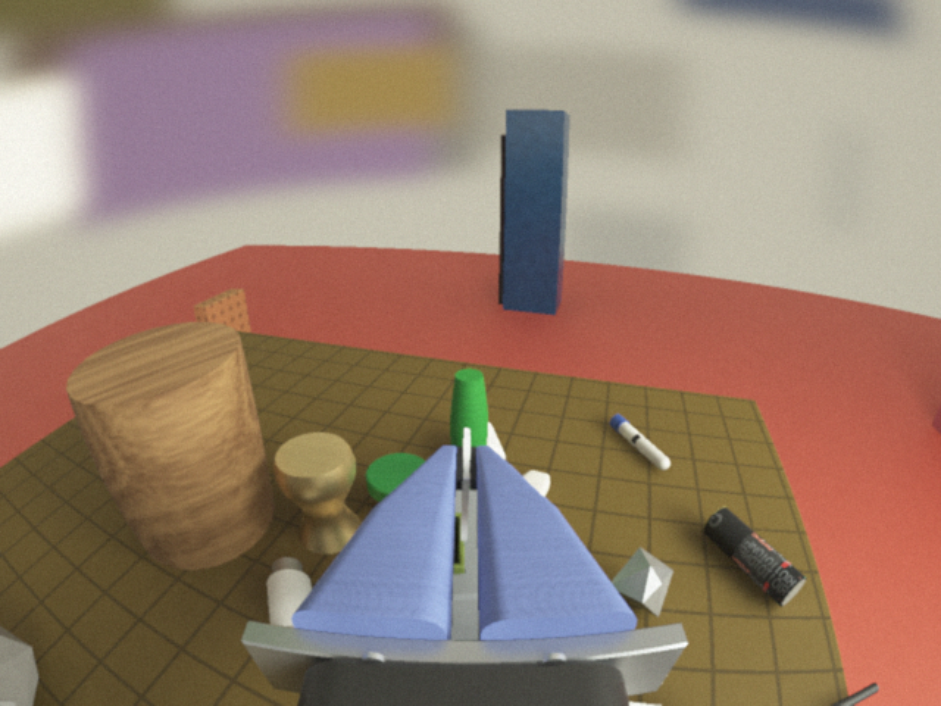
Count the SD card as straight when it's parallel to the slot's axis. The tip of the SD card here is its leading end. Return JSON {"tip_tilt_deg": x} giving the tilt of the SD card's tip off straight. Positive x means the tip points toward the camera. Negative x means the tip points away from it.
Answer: {"tip_tilt_deg": -7}
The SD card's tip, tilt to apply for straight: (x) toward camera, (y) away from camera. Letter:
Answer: x
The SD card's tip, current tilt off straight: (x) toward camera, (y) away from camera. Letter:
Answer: y
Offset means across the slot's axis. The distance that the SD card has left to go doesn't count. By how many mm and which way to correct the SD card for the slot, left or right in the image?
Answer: 4.1 mm left
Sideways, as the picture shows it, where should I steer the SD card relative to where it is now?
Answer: Further left
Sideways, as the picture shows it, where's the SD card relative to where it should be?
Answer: Too far right
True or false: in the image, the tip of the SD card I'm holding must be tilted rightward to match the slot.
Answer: True
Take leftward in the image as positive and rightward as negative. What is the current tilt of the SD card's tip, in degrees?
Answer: 2°
